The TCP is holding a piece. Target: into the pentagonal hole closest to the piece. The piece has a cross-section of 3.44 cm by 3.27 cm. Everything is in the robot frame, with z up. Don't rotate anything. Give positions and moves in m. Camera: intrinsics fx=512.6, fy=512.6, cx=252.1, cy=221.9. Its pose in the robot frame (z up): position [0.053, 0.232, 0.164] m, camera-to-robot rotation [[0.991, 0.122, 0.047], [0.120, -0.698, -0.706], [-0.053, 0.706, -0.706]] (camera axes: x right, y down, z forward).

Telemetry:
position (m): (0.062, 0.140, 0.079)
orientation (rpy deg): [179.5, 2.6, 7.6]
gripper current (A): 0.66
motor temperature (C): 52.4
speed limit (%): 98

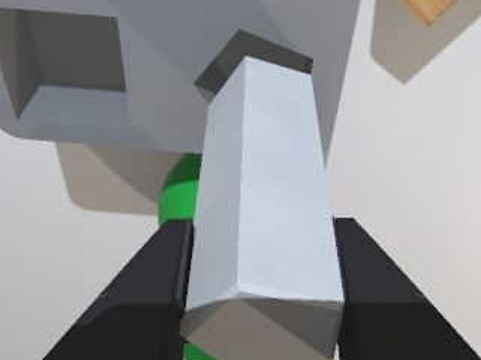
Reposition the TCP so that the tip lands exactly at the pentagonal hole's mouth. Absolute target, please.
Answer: (0.059, 0.142, 0.074)
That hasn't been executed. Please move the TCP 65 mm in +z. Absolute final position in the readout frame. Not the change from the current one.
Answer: (0.062, 0.140, 0.144)
